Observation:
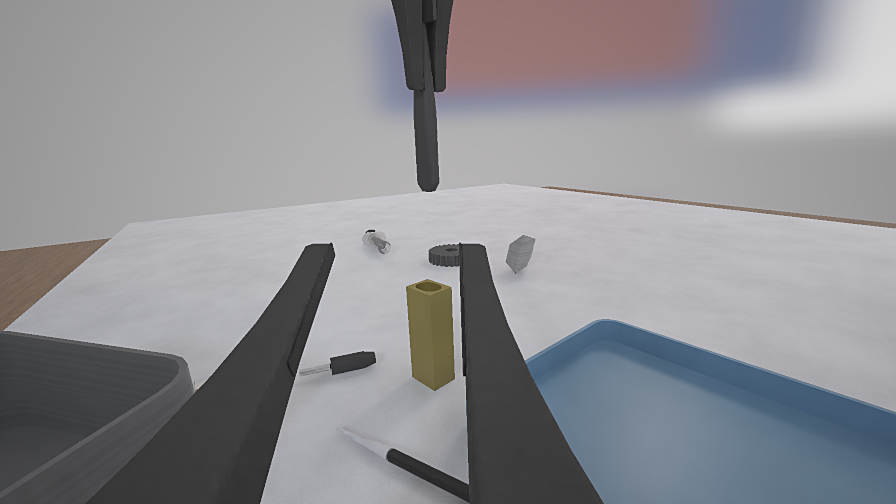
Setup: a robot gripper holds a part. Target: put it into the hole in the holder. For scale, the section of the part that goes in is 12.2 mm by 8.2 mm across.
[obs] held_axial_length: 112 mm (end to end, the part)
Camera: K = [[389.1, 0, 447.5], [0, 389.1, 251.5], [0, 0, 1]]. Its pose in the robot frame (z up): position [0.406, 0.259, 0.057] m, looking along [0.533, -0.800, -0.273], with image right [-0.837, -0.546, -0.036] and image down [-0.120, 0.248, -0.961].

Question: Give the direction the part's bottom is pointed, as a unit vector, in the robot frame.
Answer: [0.00, 0.00, -1.00]
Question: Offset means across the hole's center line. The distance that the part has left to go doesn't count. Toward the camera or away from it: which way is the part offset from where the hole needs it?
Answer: Toward
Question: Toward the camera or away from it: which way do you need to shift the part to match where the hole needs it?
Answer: Away
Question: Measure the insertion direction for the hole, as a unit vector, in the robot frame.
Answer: [0.00, 0.00, -1.00]
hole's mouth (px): (428, 286)
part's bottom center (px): (428, 191)
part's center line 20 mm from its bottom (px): (426, 149)
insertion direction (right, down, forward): [0.04, 0.96, 0.27]
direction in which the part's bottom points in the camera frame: [0.04, 0.96, 0.27]
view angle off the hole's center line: 69°
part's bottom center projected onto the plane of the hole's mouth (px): (433, 288)
